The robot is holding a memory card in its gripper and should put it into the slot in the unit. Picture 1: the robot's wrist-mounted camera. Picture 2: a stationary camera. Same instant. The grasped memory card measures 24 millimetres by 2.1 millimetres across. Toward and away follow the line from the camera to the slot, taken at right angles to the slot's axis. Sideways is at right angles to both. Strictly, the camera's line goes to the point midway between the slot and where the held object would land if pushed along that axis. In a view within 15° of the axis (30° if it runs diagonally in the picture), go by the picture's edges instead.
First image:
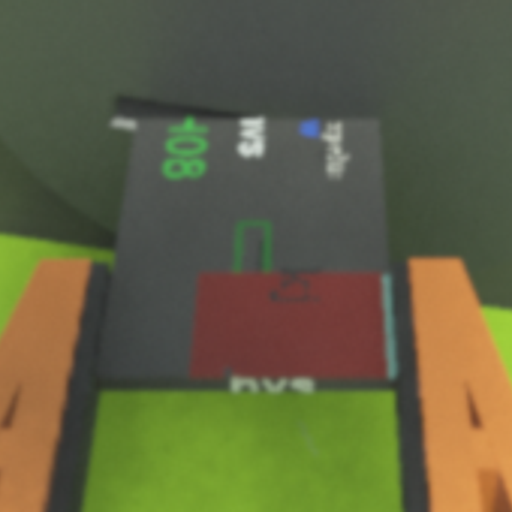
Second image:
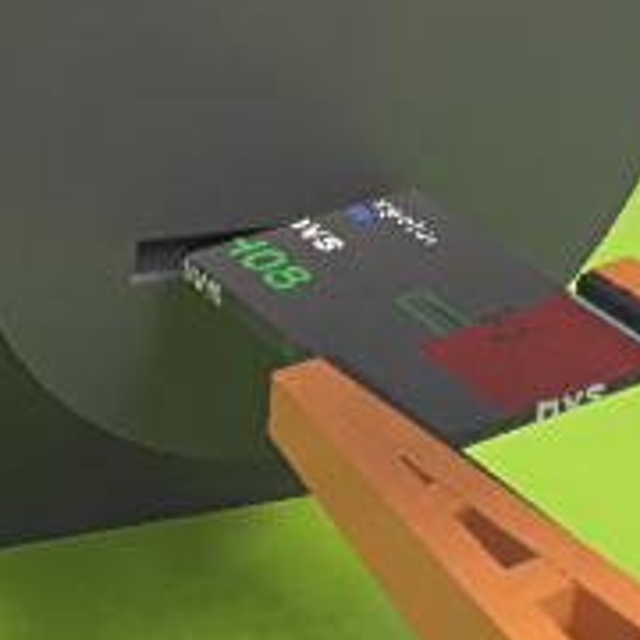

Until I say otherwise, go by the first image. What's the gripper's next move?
Swing the memory card's back end 4.2 degrees left, pivoting on its leading end. Turn it 7.9 degrees clockwise, as seen from its back end. Move the memory card 2.1 mm left and 2.3 mm away from the camera. Then guide it straight in.
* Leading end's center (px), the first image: (258,126)
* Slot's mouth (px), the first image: (236,128)
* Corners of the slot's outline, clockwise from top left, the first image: (115,98), (359,136), (355,158), (114,121)
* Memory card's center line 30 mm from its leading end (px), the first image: (247,365)
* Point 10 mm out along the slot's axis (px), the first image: (224,194)
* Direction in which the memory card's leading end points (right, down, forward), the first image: [0.00, -0.60, 0.80]
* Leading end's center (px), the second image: (300,230)
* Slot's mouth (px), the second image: (264,247)
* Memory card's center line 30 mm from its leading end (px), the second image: (532,395)
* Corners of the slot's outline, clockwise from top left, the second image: (141,245), (385,219), (379,249), (136,277)
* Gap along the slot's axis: 1.9 mm
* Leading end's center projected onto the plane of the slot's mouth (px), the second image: (288,221)
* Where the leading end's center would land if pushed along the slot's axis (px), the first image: (259,114)
